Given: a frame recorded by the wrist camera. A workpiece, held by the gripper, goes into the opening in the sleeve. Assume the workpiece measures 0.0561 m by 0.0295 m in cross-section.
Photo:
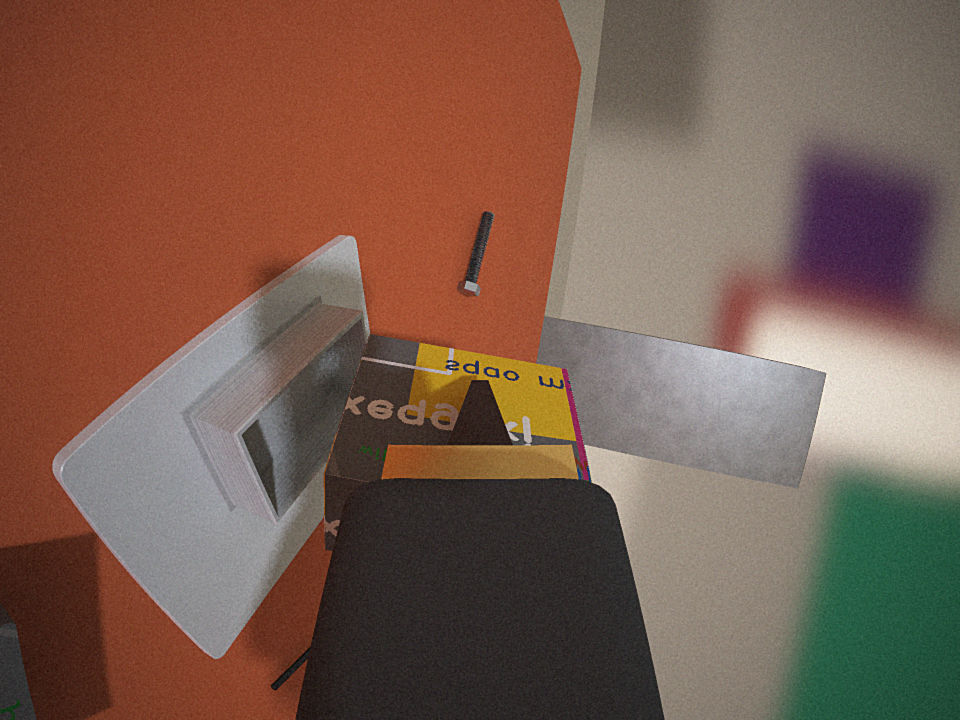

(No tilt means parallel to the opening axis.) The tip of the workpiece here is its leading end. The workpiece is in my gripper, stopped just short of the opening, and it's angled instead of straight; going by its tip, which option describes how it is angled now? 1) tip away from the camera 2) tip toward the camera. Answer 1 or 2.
2

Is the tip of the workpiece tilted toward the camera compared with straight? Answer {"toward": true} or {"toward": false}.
{"toward": true}

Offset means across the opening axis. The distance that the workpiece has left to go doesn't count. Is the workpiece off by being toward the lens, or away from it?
Toward the lens, 14.9 mm.

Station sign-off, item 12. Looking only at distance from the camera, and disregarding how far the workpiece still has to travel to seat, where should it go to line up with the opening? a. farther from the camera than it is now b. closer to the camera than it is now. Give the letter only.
a

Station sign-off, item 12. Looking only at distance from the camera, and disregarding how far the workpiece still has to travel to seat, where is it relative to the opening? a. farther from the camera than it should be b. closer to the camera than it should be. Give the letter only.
b

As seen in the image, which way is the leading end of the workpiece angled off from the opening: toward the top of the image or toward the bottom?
bottom

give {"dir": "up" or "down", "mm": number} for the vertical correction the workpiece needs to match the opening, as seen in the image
{"dir": "up", "mm": 3.5}

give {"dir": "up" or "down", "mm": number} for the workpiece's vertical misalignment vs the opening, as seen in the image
{"dir": "down", "mm": 3.5}
